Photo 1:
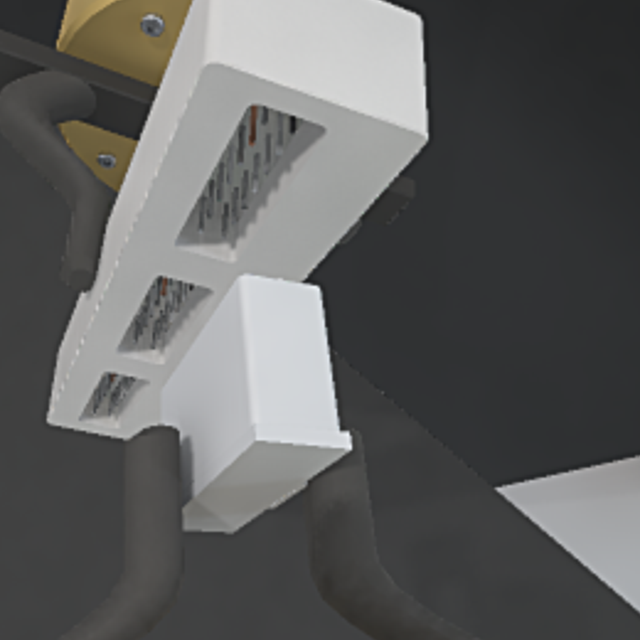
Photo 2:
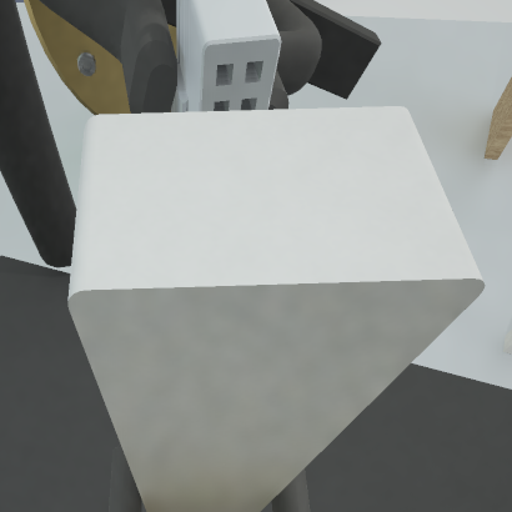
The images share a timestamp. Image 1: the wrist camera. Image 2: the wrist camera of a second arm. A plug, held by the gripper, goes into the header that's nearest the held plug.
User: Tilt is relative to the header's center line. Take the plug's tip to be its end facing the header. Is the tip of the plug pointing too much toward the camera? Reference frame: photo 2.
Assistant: No
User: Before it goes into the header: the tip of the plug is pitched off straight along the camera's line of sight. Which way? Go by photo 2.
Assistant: Away from the lens
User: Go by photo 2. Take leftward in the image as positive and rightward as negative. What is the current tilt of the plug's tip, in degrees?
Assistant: -6°
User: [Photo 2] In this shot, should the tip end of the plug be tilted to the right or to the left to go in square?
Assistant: It should be tilted to the left.
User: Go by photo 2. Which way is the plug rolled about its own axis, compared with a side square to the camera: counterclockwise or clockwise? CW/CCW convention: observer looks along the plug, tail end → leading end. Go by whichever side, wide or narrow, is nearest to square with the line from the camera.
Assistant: Counterclockwise
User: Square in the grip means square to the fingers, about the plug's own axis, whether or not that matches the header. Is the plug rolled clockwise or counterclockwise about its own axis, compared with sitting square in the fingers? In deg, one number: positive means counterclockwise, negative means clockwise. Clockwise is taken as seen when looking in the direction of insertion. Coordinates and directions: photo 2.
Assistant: -20
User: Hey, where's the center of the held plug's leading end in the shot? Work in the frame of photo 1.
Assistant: (230, 345)
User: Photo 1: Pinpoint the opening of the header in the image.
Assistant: (241, 194)
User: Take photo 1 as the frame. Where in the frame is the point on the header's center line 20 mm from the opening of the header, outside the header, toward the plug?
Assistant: (234, 308)
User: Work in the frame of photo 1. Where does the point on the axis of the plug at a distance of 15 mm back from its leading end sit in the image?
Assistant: (238, 445)
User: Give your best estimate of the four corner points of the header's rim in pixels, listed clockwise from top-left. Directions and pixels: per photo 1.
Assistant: (250, 101), (330, 128), (234, 264), (172, 246)
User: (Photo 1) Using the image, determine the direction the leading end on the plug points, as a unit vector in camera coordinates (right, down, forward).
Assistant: [-0.04, -0.92, 0.38]
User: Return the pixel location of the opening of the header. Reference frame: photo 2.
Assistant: (242, 279)
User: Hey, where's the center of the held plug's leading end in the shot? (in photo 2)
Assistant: (227, 166)
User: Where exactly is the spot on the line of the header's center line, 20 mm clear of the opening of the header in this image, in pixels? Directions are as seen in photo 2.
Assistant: (230, 188)
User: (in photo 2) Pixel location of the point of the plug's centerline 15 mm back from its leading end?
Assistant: (212, 110)
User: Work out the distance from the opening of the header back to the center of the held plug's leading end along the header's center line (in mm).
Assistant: 25.9 mm
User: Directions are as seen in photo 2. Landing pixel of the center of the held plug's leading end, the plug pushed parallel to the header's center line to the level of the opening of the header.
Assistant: (241, 280)
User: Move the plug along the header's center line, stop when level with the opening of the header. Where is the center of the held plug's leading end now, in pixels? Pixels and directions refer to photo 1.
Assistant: (240, 195)
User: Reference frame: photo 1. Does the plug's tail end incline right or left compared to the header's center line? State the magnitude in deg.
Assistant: Right, 7°
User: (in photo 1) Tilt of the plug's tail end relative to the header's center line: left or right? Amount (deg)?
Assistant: Right, 7°
